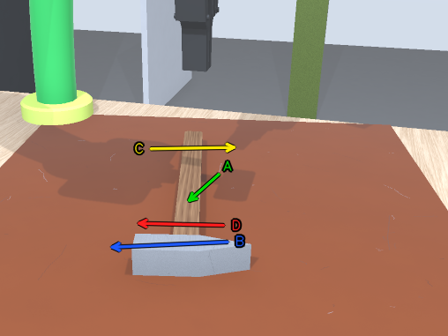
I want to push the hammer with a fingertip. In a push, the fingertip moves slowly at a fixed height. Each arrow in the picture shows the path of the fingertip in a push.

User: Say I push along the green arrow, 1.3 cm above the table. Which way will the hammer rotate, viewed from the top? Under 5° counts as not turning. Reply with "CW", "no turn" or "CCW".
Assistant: CCW
